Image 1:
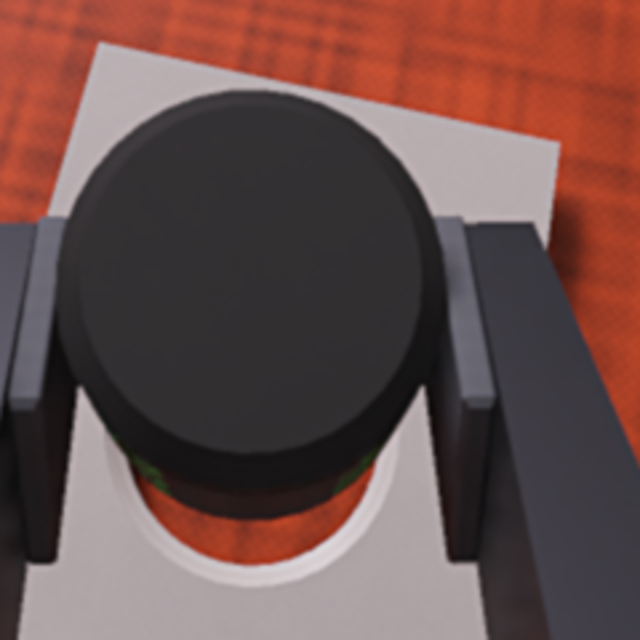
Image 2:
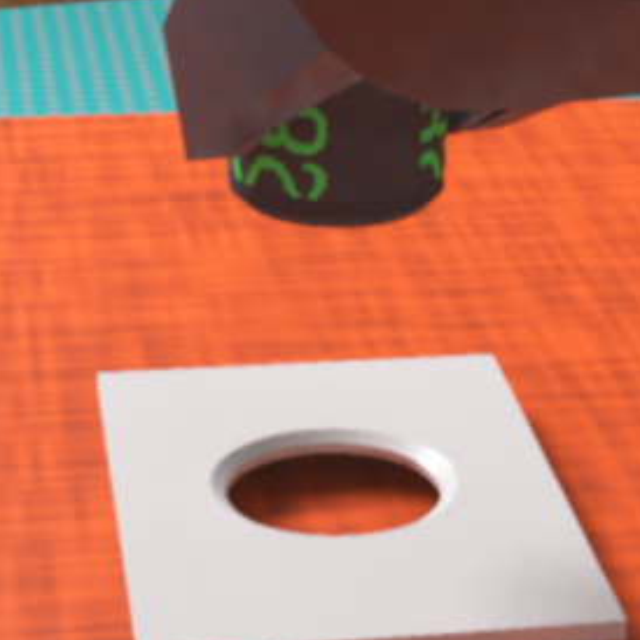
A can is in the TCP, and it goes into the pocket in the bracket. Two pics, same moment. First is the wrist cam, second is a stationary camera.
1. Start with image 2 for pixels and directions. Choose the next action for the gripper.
It's lined up and straight, so slide it straight in.
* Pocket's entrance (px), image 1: (252, 420)
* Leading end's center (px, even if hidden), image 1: (251, 349)
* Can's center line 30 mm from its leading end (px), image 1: (250, 269)
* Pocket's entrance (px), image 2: (334, 479)
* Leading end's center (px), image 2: (336, 196)
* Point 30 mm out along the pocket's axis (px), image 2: (337, 274)
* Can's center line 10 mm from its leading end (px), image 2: (337, 123)
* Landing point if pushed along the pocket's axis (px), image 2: (332, 478)
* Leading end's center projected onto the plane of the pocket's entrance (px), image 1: (251, 415)
